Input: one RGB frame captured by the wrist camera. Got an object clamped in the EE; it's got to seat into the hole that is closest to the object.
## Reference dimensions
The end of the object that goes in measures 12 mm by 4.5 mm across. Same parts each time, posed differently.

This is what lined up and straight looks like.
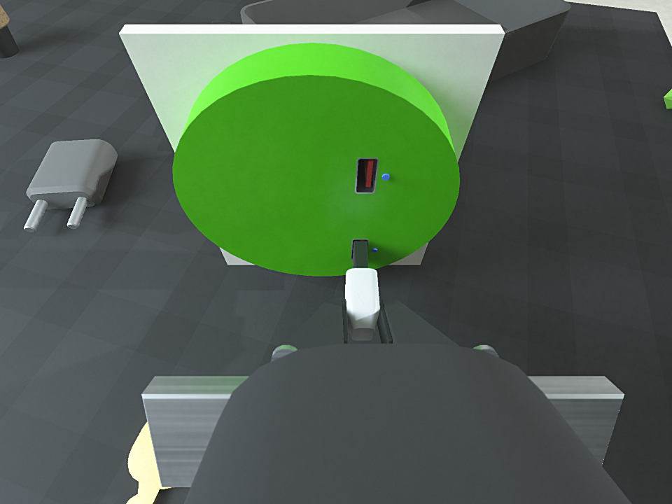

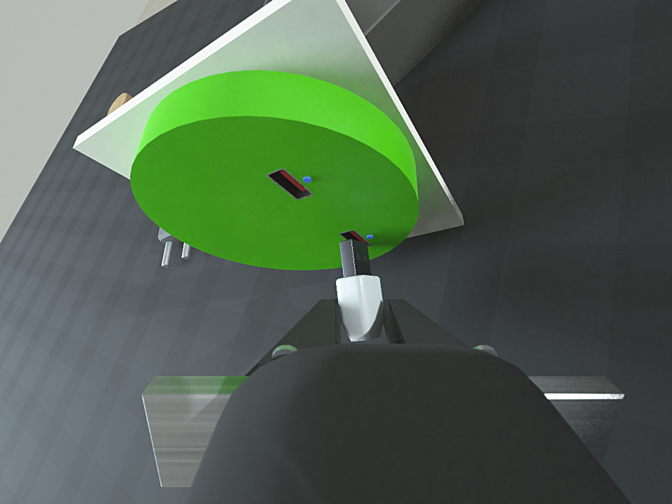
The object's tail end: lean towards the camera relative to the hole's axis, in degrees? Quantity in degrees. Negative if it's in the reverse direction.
-15
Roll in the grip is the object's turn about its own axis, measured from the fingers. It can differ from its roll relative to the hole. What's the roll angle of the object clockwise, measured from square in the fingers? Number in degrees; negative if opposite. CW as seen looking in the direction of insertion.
-30
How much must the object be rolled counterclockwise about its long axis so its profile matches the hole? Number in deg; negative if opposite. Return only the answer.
0
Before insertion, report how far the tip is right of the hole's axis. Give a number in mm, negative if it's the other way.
-0.7

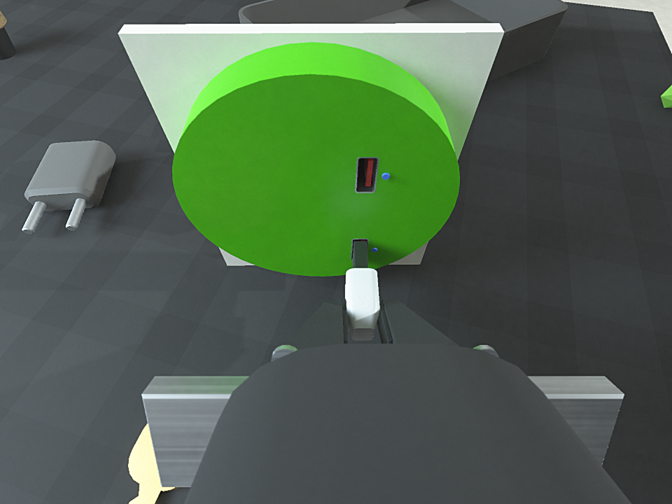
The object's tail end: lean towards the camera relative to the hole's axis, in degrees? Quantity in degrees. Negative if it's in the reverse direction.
0
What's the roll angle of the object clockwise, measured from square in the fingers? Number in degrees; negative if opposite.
0
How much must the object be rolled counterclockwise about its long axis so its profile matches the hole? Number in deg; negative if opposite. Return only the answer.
0
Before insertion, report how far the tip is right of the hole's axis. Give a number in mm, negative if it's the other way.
0.0
